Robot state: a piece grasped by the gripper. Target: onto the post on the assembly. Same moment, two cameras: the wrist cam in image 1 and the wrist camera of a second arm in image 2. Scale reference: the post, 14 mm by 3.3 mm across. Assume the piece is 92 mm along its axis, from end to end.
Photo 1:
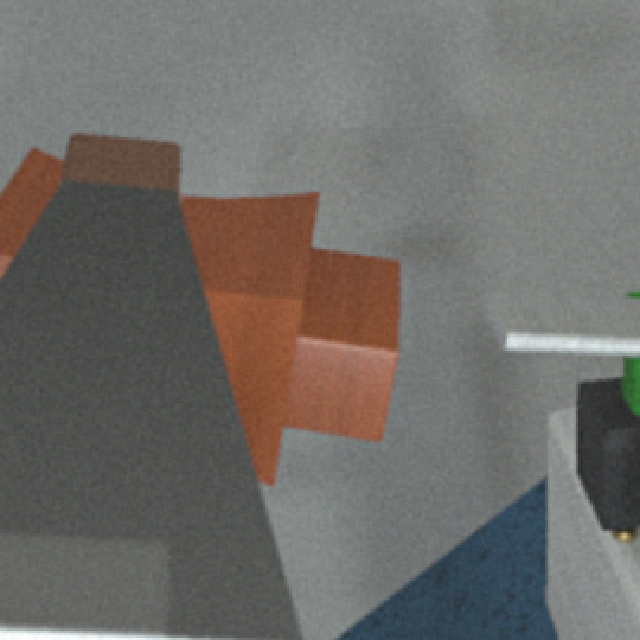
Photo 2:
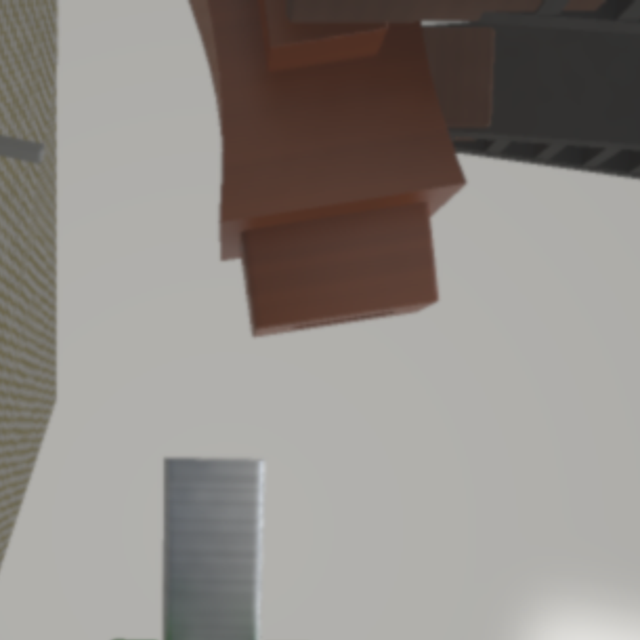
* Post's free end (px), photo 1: [495, 320]
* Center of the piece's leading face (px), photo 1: [391, 347]
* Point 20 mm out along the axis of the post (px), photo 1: [363, 314]
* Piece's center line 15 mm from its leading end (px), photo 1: [280, 330]
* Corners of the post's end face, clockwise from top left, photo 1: [487, 287], [508, 335], [504, 354], [483, 306]
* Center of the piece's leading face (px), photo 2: [340, 320]
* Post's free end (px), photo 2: [214, 458]
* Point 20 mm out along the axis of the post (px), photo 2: [217, 308]
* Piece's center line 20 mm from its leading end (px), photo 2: [321, 171]
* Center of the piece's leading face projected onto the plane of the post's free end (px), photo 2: [334, 457]
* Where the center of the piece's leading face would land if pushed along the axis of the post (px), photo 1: [530, 353]
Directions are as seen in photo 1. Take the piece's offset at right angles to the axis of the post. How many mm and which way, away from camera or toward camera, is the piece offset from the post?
17.5 mm toward the camera.
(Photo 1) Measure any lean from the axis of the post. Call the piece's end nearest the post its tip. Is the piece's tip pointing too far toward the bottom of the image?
Yes
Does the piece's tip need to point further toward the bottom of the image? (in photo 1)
No
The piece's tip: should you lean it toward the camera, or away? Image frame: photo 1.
away
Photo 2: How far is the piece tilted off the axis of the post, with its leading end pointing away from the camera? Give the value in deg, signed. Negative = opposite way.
-0.9
